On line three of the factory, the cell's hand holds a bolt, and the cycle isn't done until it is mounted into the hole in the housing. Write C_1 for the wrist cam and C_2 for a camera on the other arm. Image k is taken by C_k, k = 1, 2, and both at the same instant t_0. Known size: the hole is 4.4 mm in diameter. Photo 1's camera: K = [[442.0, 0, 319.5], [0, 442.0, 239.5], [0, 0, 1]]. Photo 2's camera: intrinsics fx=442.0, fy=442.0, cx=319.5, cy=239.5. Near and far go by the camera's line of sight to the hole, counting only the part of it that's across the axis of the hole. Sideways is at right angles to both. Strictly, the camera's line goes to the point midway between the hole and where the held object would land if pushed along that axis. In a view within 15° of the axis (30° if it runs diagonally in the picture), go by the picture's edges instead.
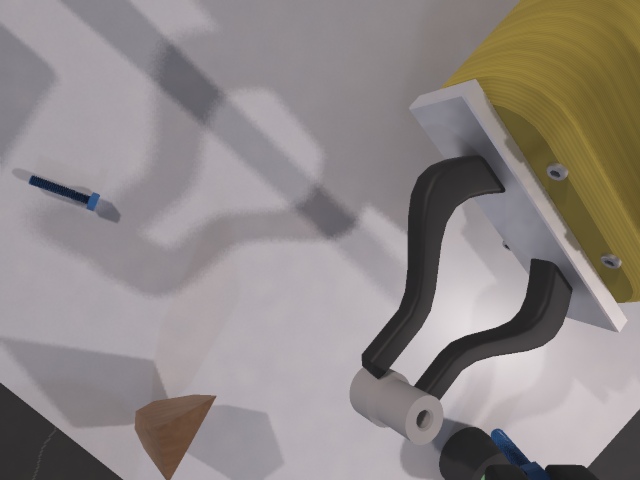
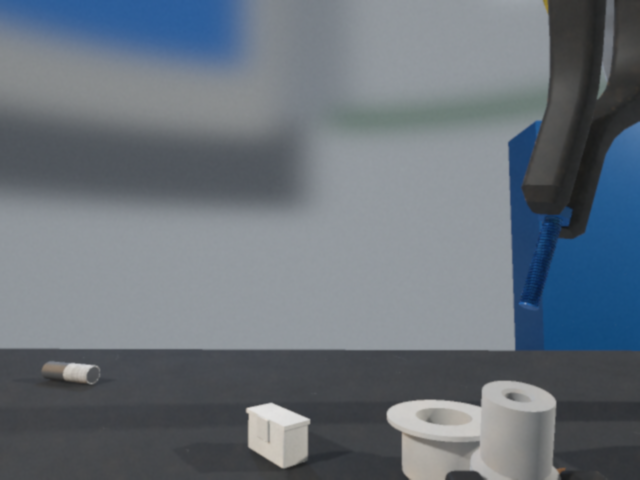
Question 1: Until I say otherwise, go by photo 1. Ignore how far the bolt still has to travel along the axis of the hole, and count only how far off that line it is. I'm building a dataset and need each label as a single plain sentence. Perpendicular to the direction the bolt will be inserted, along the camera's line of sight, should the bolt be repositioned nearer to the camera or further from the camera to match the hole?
It should be repositioned nearer to the camera.

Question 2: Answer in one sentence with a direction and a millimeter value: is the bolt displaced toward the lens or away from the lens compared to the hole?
It is displaced 2.4 mm away from the lens.
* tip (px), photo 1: [497, 435]
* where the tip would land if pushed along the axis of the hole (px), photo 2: [523, 409]
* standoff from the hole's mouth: 17.2 mm
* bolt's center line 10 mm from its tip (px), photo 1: [517, 459]
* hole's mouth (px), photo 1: [425, 420]

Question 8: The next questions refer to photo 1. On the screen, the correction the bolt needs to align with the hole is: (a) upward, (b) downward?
(b) downward

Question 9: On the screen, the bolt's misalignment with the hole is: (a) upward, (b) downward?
(a) upward

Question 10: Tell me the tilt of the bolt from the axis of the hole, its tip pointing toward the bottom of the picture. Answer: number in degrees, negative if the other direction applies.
-14

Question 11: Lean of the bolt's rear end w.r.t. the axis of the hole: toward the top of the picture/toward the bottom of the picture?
down
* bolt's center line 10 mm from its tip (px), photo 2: [544, 250]

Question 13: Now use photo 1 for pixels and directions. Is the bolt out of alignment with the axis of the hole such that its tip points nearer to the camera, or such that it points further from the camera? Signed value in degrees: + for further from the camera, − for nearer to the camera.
+26

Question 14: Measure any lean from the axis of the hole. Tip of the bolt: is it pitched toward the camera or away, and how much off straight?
Away, 26°
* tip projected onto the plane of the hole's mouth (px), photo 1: [439, 405]
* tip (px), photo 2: [528, 307]
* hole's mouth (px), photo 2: [517, 395]
